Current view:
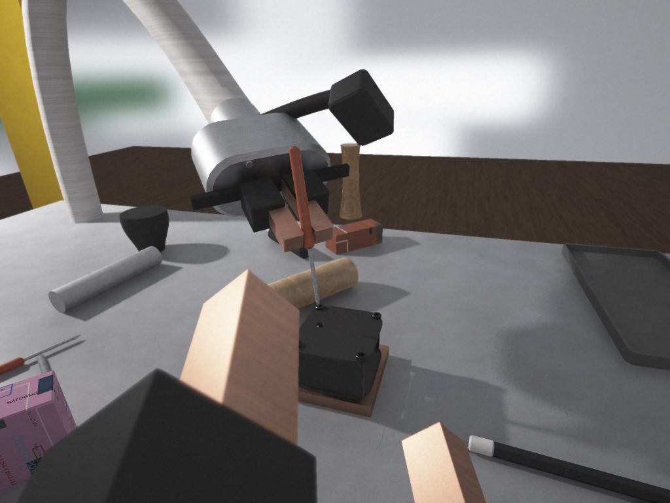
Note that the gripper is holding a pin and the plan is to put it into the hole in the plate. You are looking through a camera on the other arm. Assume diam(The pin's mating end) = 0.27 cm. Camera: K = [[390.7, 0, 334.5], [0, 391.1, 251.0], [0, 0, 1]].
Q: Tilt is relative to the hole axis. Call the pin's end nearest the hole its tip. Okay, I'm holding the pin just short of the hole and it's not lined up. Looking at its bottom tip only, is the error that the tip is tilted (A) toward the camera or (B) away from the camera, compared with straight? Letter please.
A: A
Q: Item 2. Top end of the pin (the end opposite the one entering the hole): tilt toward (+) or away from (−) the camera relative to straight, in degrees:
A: -14°
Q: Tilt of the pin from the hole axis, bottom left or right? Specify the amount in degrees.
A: right, 6°
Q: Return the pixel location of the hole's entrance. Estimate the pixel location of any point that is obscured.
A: (319, 324)
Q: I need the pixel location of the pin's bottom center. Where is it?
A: (318, 306)
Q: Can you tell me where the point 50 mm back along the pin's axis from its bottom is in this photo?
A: (307, 233)
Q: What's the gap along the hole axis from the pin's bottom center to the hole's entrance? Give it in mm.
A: 15.1 mm
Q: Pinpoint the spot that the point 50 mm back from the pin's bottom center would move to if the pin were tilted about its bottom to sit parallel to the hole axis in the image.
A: (315, 237)
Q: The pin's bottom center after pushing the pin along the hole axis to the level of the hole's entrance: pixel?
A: (319, 325)
